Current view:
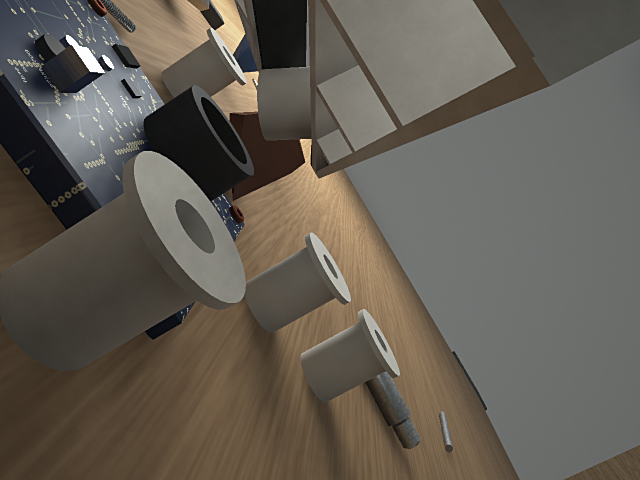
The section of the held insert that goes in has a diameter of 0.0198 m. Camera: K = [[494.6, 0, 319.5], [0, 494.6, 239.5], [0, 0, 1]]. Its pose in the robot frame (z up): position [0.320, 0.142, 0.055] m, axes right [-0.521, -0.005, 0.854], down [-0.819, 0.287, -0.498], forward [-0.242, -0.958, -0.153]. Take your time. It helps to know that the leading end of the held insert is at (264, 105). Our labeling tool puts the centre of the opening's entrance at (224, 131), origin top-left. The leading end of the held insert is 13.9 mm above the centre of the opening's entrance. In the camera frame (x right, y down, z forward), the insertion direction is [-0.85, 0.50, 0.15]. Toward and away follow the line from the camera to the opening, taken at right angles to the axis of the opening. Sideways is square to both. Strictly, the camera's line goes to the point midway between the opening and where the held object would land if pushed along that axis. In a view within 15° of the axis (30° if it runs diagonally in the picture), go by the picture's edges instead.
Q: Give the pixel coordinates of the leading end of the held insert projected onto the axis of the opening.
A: (264, 105)
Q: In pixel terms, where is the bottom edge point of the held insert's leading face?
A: (268, 140)
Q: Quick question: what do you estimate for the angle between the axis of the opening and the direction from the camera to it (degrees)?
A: 78
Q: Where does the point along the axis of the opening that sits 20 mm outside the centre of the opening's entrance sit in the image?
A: (282, 93)
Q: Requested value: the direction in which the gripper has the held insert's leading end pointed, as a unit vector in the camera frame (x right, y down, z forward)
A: [-0.99, 0.02, 0.10]
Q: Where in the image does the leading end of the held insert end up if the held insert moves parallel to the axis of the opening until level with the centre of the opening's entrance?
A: (225, 131)
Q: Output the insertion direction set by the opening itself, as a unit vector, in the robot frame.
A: [0.00, 0.00, -1.00]
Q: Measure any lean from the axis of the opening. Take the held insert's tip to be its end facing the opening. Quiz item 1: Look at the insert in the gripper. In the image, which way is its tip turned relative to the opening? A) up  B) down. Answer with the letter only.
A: A
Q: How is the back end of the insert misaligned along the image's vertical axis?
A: Tilted down
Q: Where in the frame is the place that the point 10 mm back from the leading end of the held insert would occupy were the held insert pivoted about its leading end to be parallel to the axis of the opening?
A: (294, 86)
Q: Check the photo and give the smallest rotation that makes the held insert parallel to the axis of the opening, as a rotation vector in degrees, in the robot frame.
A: [5, 29, 0]
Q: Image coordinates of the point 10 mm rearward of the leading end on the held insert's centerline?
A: (299, 103)
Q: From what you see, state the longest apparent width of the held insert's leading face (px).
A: 71
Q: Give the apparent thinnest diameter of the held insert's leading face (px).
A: 14
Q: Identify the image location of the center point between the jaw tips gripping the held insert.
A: (308, 114)
